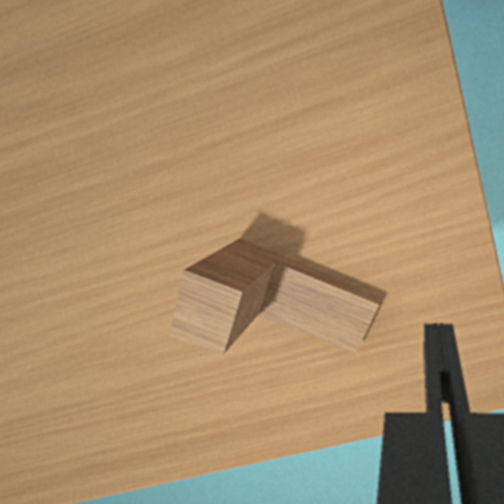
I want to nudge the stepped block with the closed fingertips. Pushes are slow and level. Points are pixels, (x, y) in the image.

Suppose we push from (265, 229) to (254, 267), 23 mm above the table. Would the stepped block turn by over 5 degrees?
Yes.

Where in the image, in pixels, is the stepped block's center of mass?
(266, 296)

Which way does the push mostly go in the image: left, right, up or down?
down
